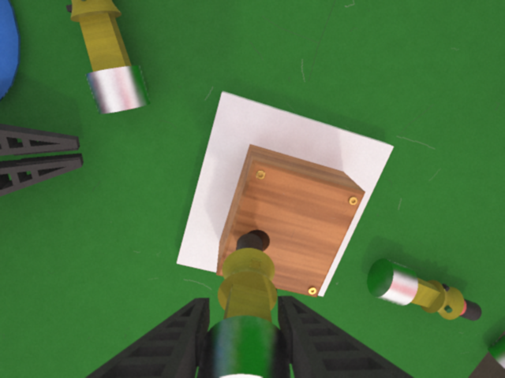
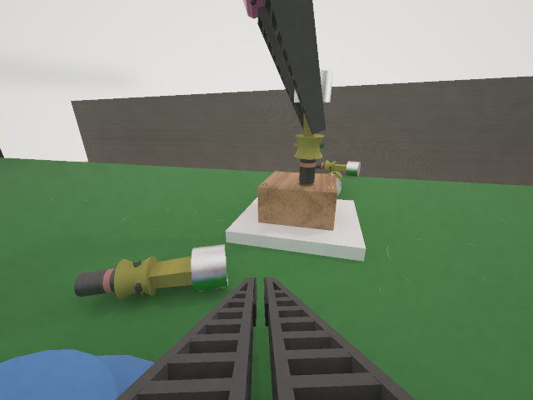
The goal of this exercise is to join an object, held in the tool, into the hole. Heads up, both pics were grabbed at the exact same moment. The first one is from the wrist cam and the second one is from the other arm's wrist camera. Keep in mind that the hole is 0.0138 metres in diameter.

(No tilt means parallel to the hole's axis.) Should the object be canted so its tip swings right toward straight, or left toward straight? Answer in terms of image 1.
Left
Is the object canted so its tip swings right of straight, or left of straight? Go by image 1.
Right
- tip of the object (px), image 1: (249,244)
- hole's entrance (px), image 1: (256,241)
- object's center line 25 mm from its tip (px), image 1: (248,274)
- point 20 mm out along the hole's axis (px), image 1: (259,264)
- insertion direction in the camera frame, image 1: [-0.05, -0.35, 0.93]
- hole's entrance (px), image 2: (306,184)
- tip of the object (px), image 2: (306,181)
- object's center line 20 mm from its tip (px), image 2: (308,158)
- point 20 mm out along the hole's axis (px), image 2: (307,161)
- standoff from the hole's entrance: 3.2 mm
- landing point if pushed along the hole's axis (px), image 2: (306,185)
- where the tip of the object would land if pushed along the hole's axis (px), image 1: (249,241)
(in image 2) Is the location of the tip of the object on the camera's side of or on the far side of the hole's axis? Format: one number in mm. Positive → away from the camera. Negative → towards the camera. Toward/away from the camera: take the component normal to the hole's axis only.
-3.7
